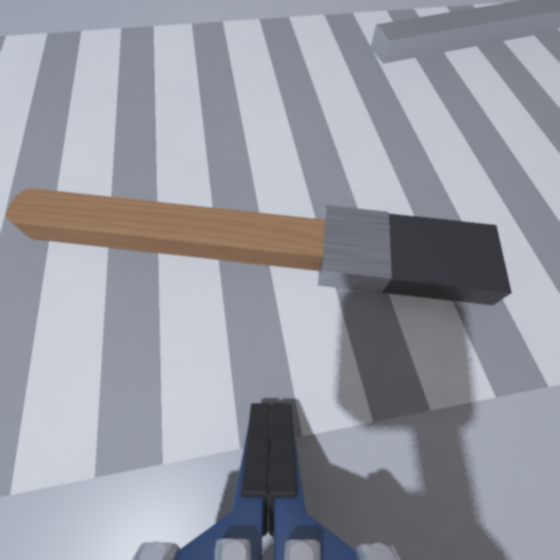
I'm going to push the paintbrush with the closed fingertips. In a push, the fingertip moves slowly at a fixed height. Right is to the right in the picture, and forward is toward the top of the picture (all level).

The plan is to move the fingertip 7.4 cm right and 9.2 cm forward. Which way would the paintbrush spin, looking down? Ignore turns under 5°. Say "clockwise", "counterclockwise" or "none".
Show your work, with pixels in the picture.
The push goes from [270, 420] to [435, 201].
In the picture, it goes mostly up.
The center of mass is at [285, 241].
The push's line passes right of the center of mass.
Pushing up, right of the center of mass, turns it counterclockwise.
Answer: counterclockwise
